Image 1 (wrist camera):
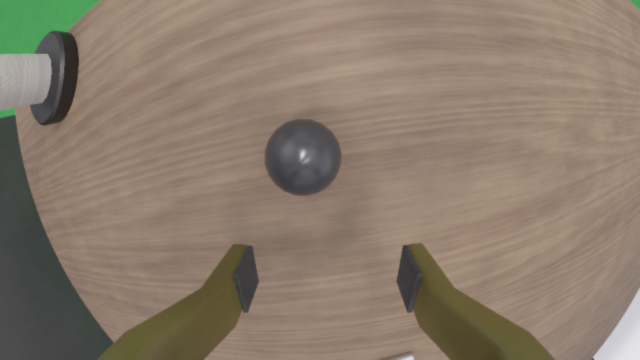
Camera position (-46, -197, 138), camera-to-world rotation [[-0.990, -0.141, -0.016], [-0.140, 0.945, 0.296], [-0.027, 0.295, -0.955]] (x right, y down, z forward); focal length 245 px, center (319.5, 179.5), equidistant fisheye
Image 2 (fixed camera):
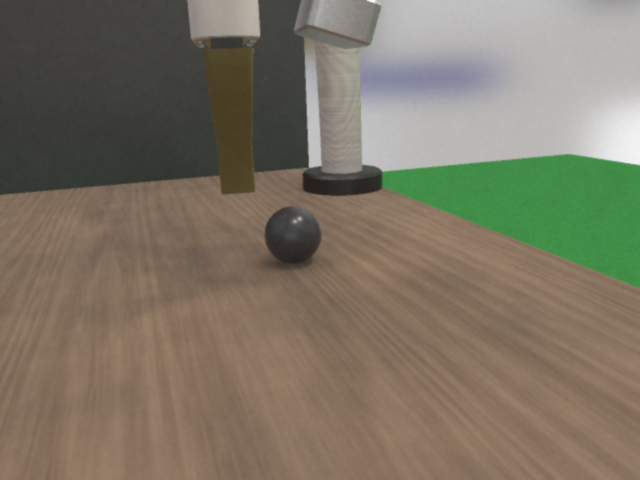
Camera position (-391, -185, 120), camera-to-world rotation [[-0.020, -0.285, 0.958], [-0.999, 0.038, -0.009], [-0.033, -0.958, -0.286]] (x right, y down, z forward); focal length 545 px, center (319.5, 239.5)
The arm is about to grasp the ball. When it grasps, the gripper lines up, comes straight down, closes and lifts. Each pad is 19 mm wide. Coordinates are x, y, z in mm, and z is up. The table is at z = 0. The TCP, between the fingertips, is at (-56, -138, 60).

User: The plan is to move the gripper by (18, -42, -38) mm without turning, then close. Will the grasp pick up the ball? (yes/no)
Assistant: yes

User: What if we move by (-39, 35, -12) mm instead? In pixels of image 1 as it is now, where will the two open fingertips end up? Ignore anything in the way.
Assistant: (335, 311) and (438, 302)

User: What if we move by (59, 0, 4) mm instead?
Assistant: (137, 238) and (250, 250)
